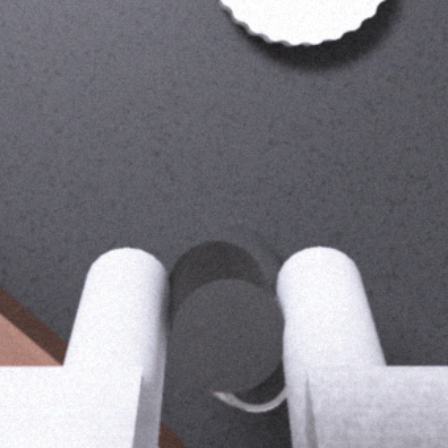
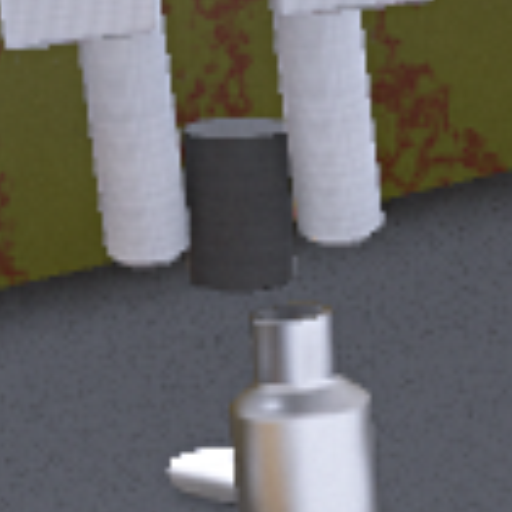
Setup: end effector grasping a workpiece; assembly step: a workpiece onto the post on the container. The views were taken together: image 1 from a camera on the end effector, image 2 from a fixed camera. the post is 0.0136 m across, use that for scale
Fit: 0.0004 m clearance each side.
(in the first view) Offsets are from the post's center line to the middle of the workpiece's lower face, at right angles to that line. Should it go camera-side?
No.
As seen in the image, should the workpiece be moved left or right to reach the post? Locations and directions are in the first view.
Right
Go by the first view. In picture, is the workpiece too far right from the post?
No
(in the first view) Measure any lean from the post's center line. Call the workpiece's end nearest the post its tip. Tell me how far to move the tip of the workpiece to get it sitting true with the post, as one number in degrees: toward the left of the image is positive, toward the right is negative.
-3°
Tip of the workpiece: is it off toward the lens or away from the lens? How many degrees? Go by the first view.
Toward the lens, 3°
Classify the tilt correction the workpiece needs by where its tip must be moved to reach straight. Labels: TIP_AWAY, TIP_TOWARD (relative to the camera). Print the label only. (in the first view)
TIP_AWAY
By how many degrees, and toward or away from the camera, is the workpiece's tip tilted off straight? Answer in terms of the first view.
3 degrees, toward the camera.
